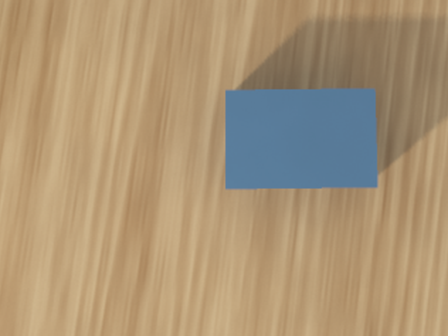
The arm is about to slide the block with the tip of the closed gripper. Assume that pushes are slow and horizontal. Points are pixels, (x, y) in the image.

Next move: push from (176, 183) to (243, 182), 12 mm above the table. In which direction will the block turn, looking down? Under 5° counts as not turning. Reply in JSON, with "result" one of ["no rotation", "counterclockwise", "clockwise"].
{"result": "counterclockwise"}
